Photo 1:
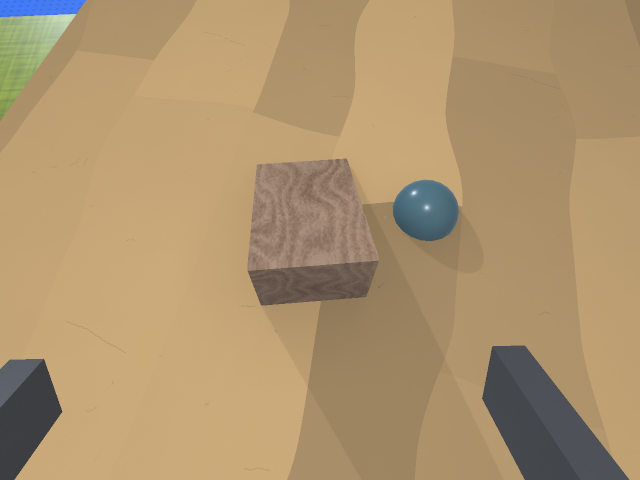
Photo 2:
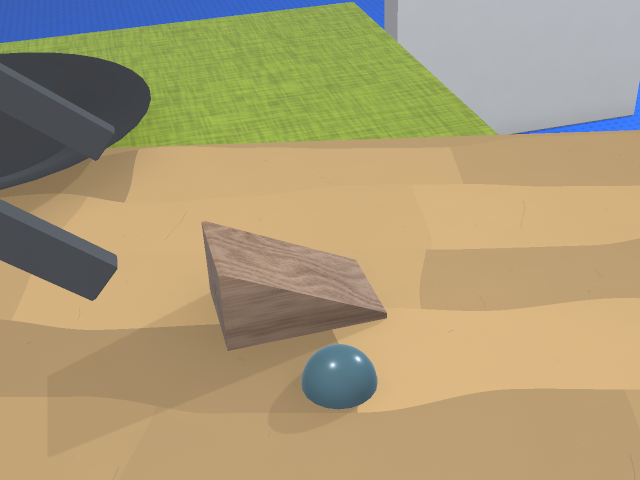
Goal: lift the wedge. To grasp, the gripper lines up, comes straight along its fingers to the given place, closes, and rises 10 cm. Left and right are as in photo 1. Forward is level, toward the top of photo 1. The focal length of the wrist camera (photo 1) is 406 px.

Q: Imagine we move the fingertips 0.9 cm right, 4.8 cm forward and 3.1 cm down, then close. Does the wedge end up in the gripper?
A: Yes
